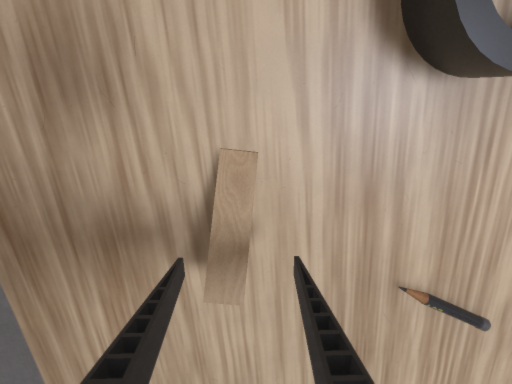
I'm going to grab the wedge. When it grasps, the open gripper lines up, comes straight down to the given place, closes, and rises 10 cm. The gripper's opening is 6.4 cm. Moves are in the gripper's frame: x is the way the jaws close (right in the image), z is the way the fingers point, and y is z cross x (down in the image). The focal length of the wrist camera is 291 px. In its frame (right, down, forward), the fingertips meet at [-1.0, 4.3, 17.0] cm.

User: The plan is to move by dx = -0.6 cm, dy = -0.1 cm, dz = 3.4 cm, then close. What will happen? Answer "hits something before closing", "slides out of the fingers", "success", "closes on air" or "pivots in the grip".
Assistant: success
